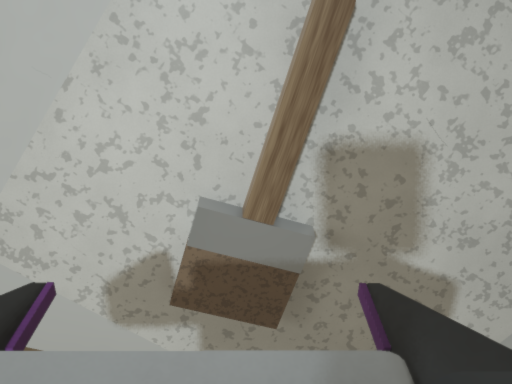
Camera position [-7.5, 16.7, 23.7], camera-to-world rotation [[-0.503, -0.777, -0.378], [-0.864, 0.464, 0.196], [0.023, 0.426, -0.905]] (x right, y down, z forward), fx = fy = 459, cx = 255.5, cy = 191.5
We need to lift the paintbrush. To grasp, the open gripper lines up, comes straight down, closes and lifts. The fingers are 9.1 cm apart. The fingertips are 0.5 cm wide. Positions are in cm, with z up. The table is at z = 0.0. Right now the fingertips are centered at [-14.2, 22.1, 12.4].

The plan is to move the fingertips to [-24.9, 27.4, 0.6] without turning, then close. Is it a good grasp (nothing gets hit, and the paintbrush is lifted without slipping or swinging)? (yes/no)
no

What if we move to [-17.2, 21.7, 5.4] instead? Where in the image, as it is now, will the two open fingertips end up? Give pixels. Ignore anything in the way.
[162, 236] and [358, 237]

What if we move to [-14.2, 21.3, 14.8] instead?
[43, 335] and [407, 335]

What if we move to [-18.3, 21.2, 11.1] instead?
[164, 335] and [419, 334]

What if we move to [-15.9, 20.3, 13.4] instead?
[128, 326] and [443, 325]

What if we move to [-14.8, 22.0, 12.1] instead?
[74, 294] and [365, 294]

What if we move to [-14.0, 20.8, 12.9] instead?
[78, 274] and [397, 275]

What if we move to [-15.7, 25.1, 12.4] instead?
[13, 358] and [293, 357]
